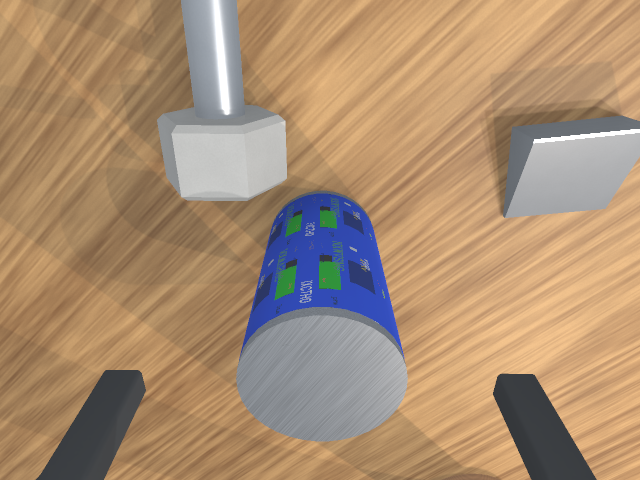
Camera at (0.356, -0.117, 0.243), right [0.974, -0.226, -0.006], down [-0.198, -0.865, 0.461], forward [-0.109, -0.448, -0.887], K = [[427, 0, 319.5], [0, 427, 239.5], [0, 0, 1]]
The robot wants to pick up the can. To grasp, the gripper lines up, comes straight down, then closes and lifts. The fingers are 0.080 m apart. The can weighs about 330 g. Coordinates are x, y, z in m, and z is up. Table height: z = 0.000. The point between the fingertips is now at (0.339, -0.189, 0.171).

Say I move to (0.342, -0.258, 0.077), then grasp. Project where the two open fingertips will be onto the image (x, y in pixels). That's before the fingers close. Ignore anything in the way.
(276, 336) and (438, 338)

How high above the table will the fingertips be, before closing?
0.077 m

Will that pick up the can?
No.

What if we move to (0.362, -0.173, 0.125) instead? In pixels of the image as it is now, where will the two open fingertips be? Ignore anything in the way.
(251, 214) and (516, 217)

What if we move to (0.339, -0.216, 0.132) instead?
(219, 349) and (456, 351)

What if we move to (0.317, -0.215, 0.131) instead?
(159, 357) and (390, 359)

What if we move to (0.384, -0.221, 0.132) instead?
(353, 340) and (595, 342)
